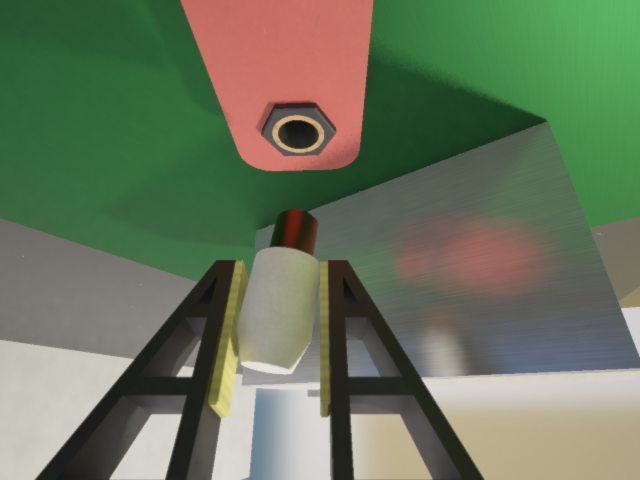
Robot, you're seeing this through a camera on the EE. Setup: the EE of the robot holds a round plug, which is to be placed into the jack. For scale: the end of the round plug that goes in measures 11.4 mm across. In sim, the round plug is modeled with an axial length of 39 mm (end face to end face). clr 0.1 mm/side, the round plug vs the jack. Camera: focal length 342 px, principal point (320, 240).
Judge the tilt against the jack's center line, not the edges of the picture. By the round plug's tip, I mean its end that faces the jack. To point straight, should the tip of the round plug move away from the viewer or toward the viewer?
toward
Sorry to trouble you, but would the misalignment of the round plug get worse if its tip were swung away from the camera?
Yes
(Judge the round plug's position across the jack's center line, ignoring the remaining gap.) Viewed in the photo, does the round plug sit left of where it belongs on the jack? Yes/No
No
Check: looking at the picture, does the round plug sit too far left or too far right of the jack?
Too far right
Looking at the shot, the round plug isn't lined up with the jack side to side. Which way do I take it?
Left
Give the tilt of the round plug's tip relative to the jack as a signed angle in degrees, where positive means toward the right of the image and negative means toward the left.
+9°
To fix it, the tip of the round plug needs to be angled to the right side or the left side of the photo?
It needs to be angled to the left side.
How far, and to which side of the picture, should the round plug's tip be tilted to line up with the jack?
9° to the left
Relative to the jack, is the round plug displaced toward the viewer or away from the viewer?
Away from the viewer
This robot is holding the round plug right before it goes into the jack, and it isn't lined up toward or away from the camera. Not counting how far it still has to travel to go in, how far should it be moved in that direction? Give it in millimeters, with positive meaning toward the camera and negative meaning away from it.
+5.1 mm
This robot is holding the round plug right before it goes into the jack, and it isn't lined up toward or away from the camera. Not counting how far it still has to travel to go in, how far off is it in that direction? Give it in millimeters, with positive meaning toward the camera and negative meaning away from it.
-5.1 mm
